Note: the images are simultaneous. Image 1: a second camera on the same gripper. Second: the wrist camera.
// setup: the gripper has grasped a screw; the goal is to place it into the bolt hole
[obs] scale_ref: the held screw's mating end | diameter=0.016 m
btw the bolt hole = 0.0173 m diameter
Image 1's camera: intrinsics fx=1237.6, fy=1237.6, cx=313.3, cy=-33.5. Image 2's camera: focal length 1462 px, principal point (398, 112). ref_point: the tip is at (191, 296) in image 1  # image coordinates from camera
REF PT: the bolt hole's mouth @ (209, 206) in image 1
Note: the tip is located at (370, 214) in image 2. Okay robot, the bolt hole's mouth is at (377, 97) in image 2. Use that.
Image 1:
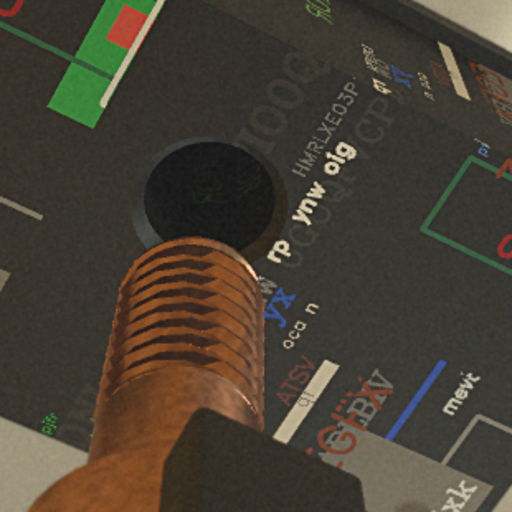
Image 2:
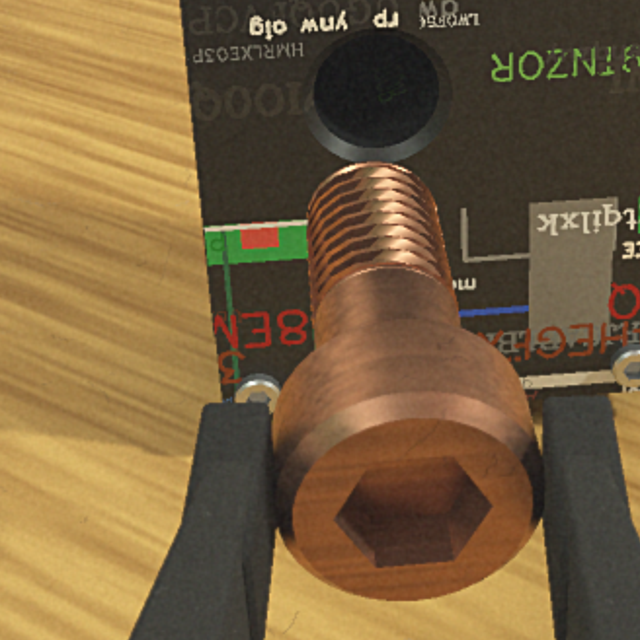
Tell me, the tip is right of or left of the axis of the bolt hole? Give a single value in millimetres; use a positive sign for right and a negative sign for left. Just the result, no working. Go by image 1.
-1

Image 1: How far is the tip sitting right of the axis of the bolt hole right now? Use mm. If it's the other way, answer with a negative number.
-1

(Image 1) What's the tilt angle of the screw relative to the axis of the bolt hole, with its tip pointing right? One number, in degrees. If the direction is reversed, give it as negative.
+1.0

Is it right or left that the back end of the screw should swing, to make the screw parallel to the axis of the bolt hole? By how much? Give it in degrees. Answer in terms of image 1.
1.0 deg right

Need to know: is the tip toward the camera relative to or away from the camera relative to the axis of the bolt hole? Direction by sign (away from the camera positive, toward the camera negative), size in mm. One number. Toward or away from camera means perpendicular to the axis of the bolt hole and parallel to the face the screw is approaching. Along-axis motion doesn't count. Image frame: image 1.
-4

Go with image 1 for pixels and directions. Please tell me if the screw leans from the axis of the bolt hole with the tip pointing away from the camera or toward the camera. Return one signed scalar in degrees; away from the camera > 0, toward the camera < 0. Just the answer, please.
+0.6
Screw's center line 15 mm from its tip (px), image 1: (183, 383)
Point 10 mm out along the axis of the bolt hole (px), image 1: (207, 248)
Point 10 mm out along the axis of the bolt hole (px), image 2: (383, 131)
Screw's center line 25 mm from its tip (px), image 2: (388, 338)
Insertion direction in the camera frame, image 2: [-0.09, -0.44, 0.89]
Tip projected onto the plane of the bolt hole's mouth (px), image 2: (356, 118)
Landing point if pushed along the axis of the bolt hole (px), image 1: (200, 179)

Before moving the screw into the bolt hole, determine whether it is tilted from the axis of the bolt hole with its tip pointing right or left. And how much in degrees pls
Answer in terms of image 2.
0.2 deg right

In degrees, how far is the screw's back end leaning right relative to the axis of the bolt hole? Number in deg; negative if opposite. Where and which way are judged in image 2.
-0.2

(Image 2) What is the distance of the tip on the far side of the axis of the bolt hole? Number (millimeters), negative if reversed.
+3
